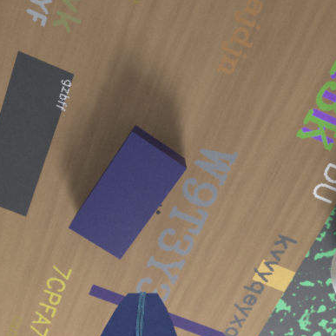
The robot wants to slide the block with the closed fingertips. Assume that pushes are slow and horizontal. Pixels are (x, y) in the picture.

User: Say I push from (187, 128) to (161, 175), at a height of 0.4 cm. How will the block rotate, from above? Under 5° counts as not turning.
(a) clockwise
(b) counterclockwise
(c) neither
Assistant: a
